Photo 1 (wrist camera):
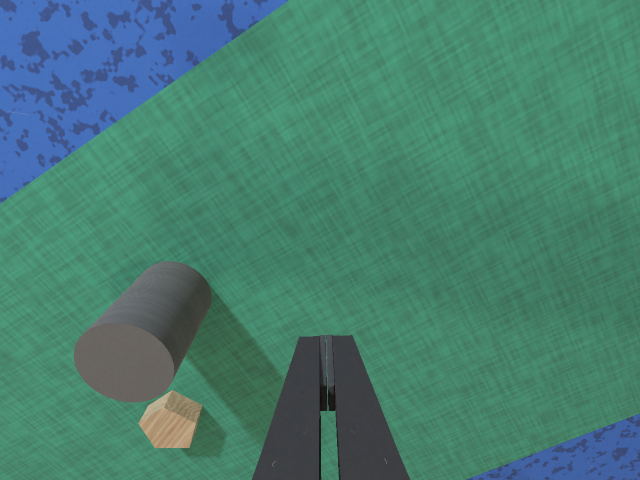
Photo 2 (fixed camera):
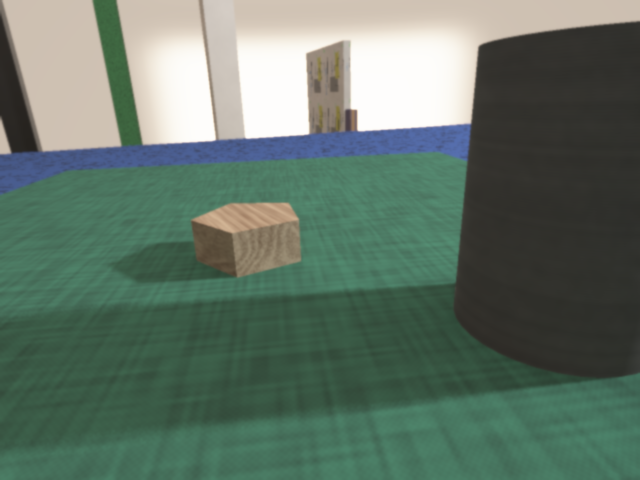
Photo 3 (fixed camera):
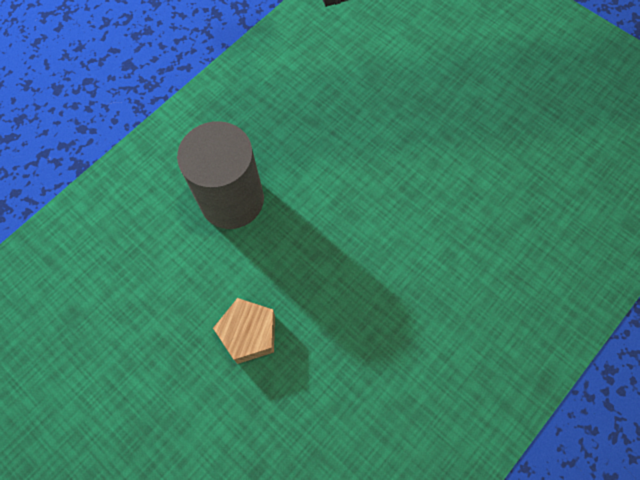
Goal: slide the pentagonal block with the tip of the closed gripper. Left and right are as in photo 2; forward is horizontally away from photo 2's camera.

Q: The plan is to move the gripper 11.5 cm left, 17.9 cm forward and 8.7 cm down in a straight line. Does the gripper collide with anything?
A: No.
